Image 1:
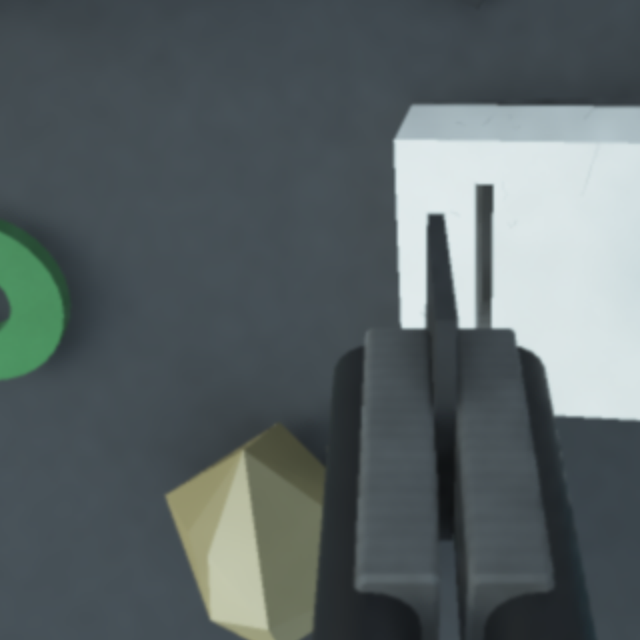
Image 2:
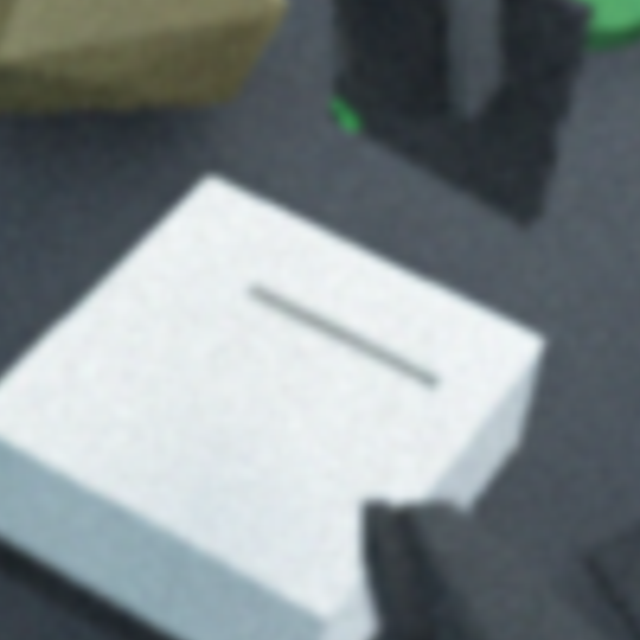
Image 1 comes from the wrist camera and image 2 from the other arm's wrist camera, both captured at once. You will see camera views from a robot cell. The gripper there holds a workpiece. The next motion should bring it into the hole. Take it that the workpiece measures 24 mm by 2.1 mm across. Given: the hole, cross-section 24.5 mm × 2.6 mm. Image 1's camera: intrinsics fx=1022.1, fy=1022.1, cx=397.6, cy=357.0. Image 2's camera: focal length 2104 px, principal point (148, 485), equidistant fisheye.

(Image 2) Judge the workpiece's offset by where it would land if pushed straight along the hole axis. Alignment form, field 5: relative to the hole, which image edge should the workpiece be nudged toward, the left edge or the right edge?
Left edge
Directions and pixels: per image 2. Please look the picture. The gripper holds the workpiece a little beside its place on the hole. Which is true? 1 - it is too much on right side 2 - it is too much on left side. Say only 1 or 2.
1
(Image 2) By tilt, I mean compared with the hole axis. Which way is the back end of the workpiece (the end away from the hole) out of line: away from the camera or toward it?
Toward it
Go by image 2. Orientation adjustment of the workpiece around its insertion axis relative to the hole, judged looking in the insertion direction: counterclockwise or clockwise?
counterclockwise
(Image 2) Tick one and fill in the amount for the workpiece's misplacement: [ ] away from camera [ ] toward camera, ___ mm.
Away from camera, 1.5 mm
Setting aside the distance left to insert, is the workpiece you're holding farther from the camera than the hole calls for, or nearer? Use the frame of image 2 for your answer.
Farther
